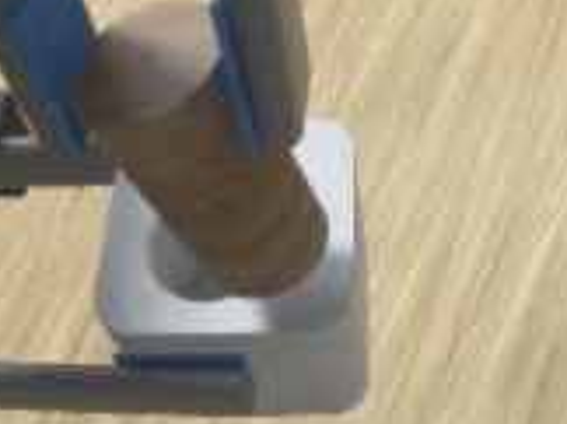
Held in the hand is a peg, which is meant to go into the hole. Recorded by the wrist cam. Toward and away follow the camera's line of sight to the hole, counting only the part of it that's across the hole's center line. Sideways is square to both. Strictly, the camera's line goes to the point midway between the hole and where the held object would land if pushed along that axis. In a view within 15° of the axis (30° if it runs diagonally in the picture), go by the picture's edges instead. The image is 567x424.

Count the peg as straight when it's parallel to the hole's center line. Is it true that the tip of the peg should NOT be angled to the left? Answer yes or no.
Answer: no

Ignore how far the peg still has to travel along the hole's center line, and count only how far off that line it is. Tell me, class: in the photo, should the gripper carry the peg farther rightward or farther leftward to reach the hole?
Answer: It should carry it farther leftward.

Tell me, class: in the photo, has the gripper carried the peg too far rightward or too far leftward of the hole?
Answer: It has carried it too far rightward.

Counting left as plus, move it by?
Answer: 9.5 mm

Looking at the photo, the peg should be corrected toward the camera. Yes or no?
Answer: No

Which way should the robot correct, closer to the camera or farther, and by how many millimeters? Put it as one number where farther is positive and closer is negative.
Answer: +11.5 mm
